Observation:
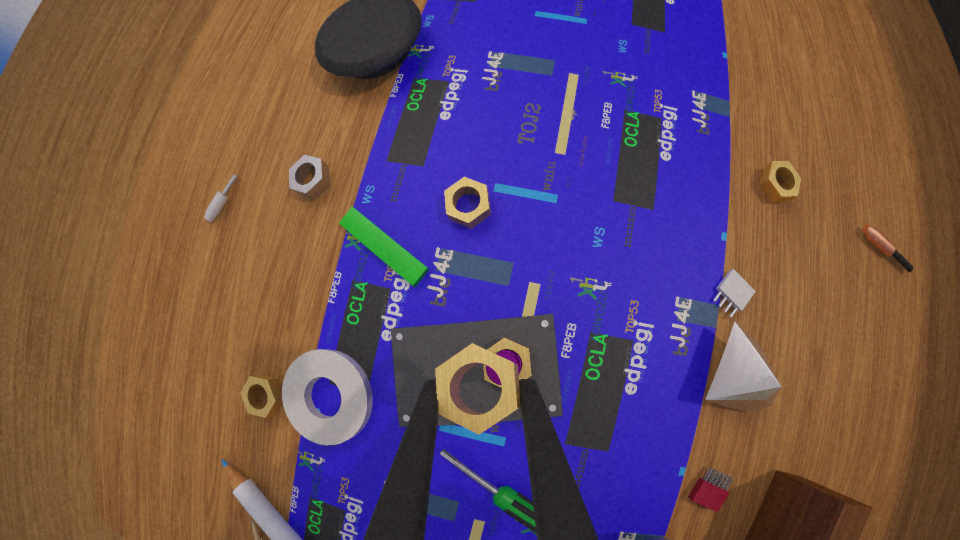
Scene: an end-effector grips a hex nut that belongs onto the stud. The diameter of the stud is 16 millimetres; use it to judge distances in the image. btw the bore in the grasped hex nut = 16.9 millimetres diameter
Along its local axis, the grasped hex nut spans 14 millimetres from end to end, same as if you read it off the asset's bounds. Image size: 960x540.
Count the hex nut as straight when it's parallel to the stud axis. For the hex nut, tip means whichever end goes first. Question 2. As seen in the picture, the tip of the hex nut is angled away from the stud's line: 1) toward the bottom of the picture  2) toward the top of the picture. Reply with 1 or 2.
1
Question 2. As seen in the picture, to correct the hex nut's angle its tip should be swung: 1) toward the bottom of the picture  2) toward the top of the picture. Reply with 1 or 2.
2
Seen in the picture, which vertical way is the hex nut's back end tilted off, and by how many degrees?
Up, 6°
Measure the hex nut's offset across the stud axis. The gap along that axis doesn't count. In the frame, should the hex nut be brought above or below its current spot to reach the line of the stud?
Above
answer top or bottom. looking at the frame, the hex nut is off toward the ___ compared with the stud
bottom
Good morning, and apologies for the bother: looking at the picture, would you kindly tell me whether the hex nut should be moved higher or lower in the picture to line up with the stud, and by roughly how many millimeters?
Higher, by 4.3 mm
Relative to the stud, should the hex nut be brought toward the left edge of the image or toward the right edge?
It should be brought toward the right edge.
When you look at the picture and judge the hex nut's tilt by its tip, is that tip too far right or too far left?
The tip is too far right.
